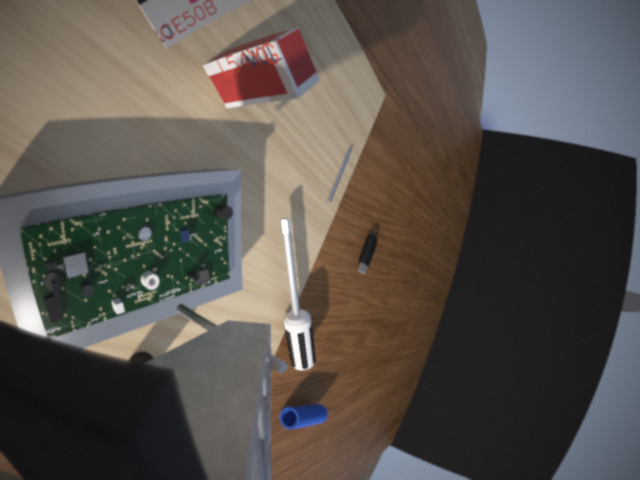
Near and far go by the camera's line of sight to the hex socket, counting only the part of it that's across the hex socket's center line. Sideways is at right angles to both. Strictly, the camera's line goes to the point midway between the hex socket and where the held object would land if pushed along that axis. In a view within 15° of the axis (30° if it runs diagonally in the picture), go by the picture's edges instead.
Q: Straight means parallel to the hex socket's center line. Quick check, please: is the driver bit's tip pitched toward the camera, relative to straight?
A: No
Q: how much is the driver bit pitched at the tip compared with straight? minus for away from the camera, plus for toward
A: -3°
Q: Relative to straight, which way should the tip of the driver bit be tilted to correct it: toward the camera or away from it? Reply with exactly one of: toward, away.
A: toward
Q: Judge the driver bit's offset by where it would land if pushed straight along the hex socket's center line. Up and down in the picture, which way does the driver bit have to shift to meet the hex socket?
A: Up
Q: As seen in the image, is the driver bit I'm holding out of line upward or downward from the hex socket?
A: downward
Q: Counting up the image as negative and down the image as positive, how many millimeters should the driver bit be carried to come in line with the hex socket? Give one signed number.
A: -1.0 mm
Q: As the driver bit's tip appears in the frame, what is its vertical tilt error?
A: Tip tilted down
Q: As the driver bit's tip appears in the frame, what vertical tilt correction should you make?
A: Tip tilted up
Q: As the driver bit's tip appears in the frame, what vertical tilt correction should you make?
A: Tip tilted up
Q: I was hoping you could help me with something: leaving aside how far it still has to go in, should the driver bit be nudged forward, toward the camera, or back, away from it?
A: forward
